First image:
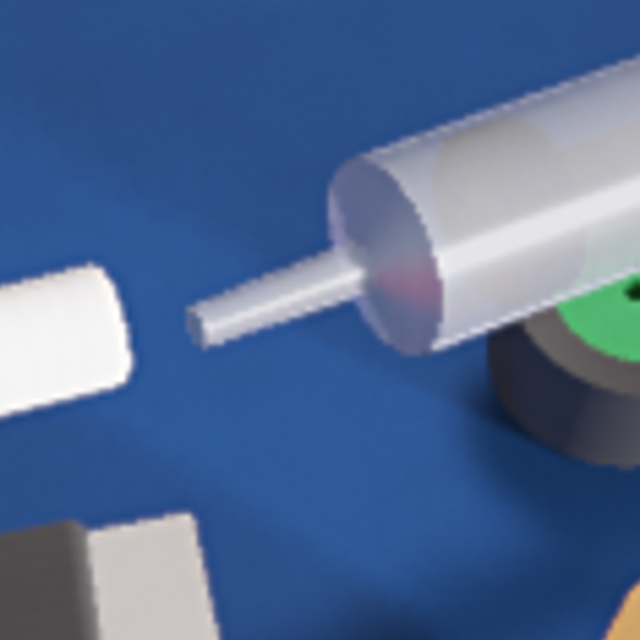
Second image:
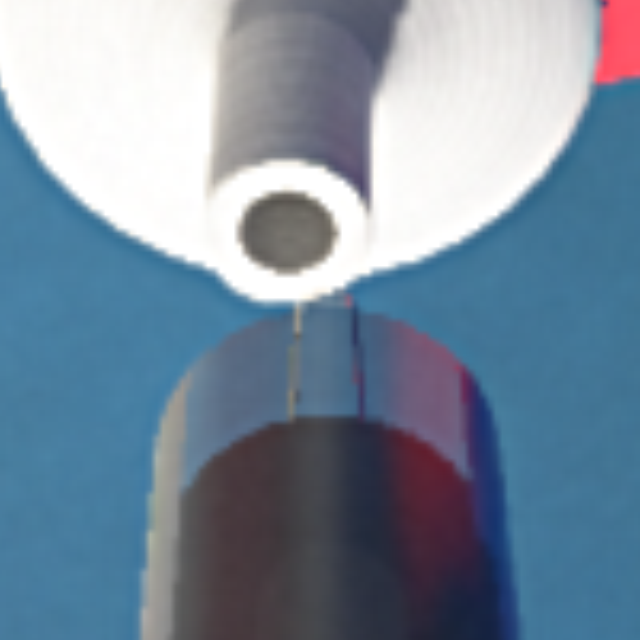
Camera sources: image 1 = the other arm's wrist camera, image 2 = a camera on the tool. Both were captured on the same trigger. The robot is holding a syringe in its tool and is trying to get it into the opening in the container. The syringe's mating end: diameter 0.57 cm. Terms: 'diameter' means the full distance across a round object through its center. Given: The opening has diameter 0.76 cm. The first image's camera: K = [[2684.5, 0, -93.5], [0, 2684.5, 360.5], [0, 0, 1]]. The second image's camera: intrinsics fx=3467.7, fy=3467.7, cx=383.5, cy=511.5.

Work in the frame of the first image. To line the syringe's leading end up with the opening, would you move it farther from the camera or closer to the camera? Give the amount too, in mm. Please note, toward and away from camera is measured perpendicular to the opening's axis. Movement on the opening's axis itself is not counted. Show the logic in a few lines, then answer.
The first image: leading end at (195, 327), opening at (108, 323)
The second image: leading end at (326, 314), opening at (287, 232)
Let g be the gap along the axis, d the offset away from the first image's camera, and s the offset downward in the first image
s ≈ 2.7 mm
In the first image it looks 9.0 mm out along the axis: 0.97 g - 0.23 d = 9.0
In the second image it looks 3.1 mm across the axis (right is positive): 0.67 d + 0.74 s = 3.1
Solving: g = 9.7 mm, d = 1.6 mm
Answer: 1.6 mm closer
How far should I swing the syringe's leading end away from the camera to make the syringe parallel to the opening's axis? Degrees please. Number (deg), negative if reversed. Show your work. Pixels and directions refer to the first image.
Leading end at (195, 327)
50 mm back along its center line: (578, 185)
If it were straight, that would be at (618, 220)
The difference has a component of 24.0 px farther from the camera
At about 3.71 px/mm, that's 24.0 / 3.71 = 6.5 mm
Its tail end leans asin(6.5 / 50) = 7° that way, so its leading end points closer to the camera
Answer: 7
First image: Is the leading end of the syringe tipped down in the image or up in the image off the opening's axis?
down
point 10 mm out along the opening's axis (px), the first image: (196, 301)
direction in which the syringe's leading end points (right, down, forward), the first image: [-0.90, 0.33, -0.28]
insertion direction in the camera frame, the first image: [-0.96, 0.24, -0.16]
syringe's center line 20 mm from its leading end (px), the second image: (328, 438)
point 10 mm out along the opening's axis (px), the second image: (284, 307)
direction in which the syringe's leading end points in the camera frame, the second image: [-0.02, -0.47, 0.88]
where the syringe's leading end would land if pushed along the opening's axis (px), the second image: (328, 242)
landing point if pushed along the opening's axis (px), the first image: (111, 348)
